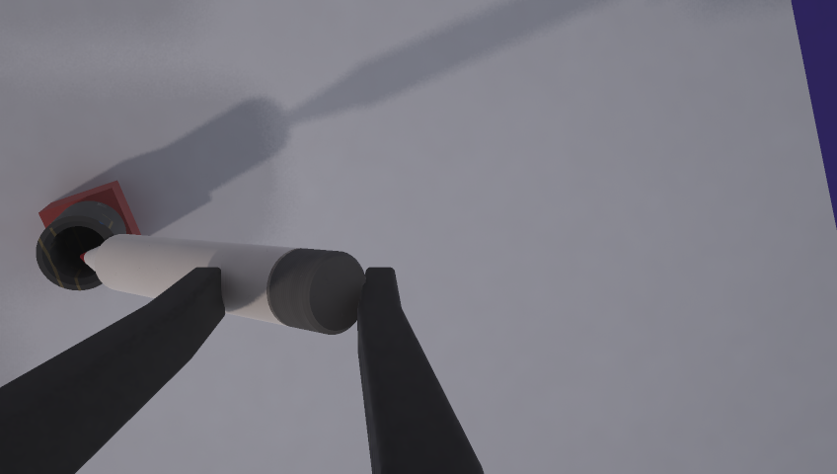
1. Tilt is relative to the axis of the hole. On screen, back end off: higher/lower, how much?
Higher, 5°
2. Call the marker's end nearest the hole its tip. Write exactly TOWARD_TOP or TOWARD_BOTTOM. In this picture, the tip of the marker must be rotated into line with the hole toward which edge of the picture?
TOWARD_TOP
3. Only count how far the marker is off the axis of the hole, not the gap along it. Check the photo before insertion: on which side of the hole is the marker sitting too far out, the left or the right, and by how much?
The right, 1.2 mm
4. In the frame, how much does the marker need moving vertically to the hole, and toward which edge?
1.0 mm, toward the top edge
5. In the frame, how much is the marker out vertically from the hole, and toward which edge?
1.0 mm, toward the bottom edge
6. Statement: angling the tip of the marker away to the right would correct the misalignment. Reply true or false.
true
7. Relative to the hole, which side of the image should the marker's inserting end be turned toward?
Right
